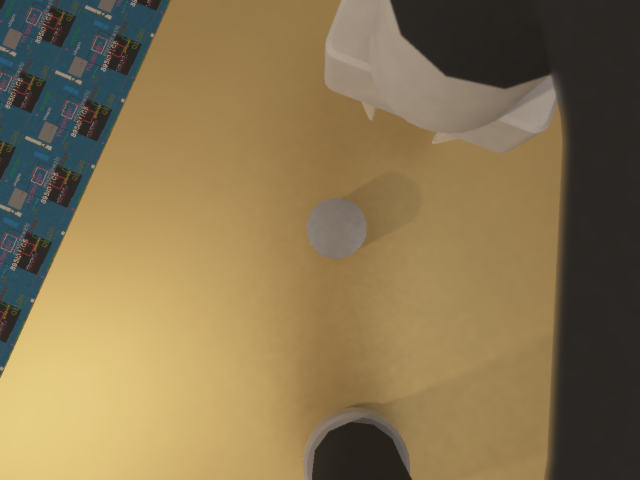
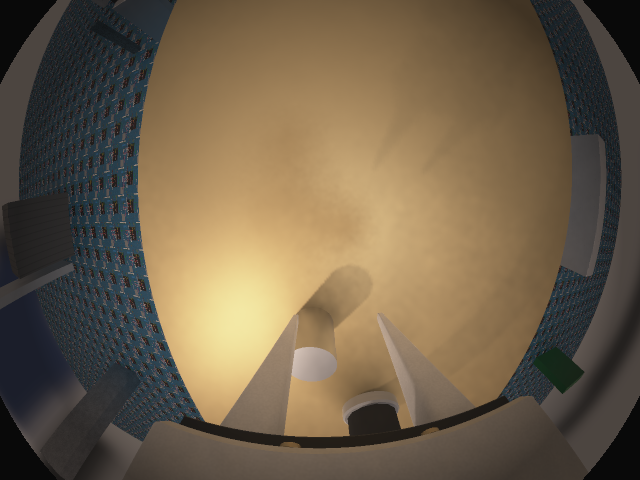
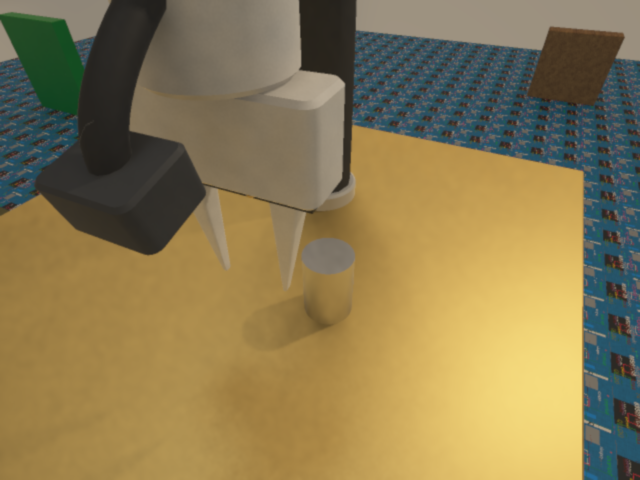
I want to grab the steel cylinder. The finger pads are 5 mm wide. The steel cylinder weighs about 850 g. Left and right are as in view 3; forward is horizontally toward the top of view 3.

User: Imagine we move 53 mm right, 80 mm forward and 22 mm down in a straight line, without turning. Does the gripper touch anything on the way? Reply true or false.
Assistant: false
